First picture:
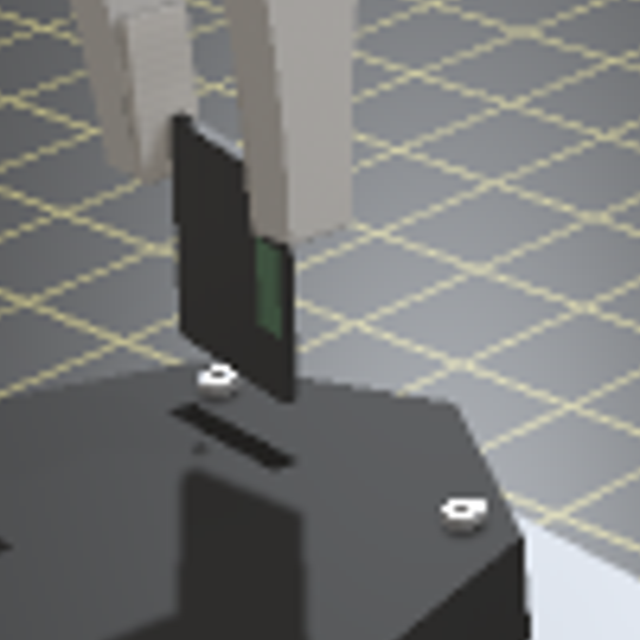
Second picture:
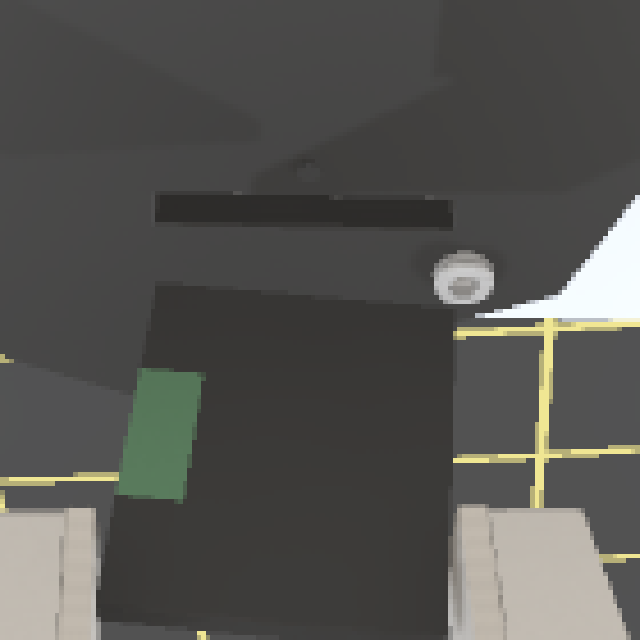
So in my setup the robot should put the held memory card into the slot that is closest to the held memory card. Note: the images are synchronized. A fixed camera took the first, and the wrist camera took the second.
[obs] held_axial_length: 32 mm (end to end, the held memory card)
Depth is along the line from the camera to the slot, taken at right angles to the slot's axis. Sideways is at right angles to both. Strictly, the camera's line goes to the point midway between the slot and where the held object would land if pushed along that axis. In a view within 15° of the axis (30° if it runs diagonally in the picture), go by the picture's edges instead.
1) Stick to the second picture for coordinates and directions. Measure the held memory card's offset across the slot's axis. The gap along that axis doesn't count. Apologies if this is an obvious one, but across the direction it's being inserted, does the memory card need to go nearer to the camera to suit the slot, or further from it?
nearer
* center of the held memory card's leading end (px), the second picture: (305, 302)
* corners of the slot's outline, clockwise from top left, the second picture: (155, 194), (457, 201), (453, 230), (155, 223)
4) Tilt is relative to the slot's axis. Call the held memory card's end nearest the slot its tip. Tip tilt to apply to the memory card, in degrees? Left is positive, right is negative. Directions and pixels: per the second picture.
+5°
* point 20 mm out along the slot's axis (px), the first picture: (218, 294)
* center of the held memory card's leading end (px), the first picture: (238, 368)
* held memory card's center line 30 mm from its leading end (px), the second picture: (272, 607)
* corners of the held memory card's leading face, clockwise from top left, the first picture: (180, 336), (194, 330), (298, 400), (284, 406)
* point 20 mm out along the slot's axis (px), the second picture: (311, 389)
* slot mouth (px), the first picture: (232, 436)
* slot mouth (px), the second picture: (306, 212)
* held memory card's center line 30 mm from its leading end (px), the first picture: (229, 159)
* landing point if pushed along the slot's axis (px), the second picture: (303, 227)
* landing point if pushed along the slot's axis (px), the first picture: (245, 431)
